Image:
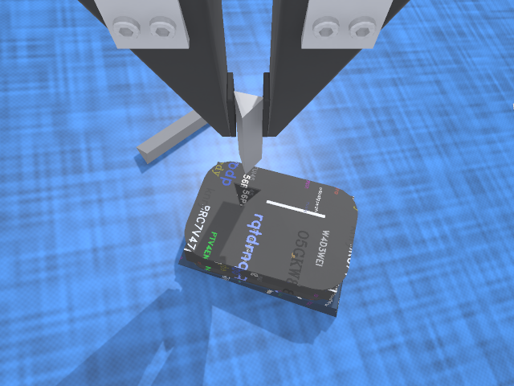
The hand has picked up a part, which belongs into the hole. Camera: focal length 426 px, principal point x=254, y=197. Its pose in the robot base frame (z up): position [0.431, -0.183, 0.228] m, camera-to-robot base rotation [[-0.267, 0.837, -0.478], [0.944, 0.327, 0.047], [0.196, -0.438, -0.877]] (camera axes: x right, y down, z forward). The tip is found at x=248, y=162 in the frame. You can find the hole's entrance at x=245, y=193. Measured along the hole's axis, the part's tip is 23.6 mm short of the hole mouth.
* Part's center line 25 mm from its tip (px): x=248, y=141
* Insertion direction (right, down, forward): [-0.04, 0.49, 0.87]
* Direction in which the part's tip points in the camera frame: [0.00, 0.30, 0.95]
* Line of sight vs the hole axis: 30 degrees
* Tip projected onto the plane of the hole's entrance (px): x=247, y=185
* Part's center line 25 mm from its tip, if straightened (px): x=250, y=131
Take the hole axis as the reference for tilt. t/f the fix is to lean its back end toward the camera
false
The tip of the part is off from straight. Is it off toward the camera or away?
away
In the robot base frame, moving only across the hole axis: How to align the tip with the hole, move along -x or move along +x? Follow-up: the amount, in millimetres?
4.8 mm +x
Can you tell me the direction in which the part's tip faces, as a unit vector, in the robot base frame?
[-0.20, 0.14, -0.97]
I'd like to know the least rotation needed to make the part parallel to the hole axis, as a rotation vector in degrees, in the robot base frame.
[1, -12, -2]
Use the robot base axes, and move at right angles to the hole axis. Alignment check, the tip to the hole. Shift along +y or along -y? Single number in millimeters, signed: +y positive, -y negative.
0.0
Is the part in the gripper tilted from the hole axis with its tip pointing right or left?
Right
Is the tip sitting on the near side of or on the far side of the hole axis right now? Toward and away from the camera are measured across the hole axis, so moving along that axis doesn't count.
Far side
